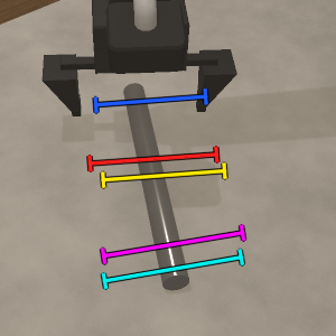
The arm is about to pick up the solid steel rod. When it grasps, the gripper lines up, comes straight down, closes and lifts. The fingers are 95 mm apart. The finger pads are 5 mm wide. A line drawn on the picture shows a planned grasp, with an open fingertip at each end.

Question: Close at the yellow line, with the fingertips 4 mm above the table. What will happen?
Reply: It's held firmly, and lifts cleanly.
